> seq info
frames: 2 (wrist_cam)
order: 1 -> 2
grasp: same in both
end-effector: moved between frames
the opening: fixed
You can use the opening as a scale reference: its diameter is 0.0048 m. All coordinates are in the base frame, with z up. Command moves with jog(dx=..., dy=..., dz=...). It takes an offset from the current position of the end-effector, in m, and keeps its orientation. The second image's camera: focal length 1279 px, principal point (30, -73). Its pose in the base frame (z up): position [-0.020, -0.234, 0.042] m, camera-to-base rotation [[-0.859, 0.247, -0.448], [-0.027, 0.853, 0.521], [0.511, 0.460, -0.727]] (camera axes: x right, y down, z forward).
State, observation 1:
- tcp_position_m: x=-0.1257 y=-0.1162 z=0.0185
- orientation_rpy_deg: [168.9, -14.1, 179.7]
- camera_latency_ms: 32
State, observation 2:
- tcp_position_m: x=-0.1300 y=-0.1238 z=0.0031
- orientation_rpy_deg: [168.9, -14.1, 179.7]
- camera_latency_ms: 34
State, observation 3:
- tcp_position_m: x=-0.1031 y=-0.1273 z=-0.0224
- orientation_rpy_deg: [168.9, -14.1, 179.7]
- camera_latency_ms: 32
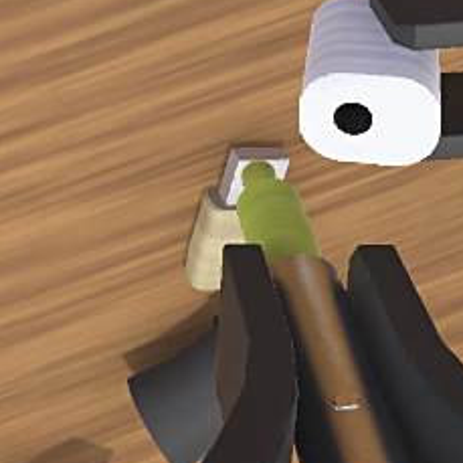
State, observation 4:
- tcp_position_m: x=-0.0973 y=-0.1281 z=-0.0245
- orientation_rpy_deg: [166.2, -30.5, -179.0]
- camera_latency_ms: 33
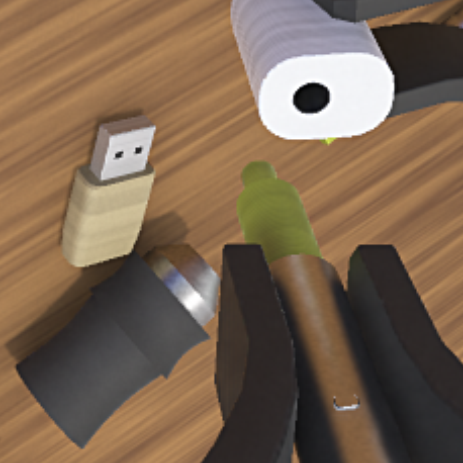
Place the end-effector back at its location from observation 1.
jog(dx=-0.0284, dy=0.0119, dz=0.0430)
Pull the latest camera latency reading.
33 ms
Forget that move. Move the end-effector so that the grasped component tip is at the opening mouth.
jog(dx=-0.0186, dy=0.0029, dz=-0.0106)
